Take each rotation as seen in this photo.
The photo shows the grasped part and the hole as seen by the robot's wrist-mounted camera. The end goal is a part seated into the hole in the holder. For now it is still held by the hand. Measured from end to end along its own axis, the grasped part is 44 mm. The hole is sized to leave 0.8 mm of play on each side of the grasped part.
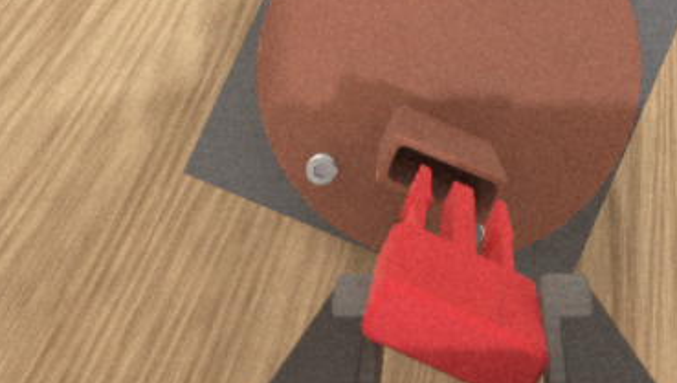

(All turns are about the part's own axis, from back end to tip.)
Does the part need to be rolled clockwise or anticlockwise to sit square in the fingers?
Anticlockwise
